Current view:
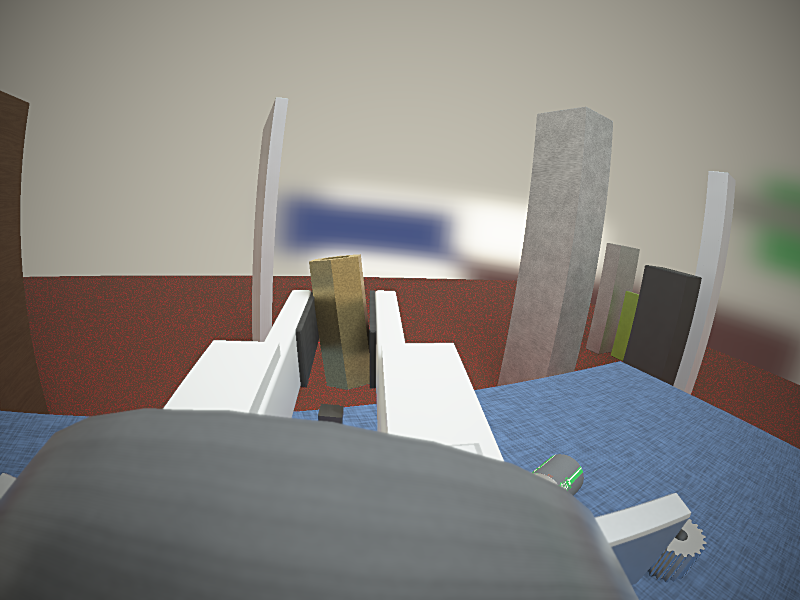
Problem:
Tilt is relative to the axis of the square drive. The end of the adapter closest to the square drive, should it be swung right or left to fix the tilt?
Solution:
It should be swung left.
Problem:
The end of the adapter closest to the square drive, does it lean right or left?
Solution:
It leans right.
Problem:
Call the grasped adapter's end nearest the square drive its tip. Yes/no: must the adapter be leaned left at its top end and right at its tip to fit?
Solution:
no
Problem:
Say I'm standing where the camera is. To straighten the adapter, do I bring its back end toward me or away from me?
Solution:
Toward
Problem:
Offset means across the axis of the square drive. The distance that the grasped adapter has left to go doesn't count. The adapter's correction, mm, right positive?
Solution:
-7.3 mm
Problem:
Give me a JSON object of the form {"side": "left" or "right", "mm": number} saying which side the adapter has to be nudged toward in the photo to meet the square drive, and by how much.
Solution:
{"side": "left", "mm": 7.3}
